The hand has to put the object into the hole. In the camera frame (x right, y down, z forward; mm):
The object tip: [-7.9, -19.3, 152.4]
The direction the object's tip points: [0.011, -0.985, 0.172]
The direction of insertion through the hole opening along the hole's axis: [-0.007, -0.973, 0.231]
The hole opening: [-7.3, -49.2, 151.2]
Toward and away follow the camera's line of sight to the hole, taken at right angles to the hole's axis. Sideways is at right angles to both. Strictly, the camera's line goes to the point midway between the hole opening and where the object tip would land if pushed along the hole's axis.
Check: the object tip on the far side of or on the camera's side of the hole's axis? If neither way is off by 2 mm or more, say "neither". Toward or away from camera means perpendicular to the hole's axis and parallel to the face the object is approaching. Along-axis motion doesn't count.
far side
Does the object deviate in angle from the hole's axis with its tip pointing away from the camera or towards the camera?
towards
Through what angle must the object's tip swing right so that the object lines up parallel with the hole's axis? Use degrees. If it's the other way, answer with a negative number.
-1
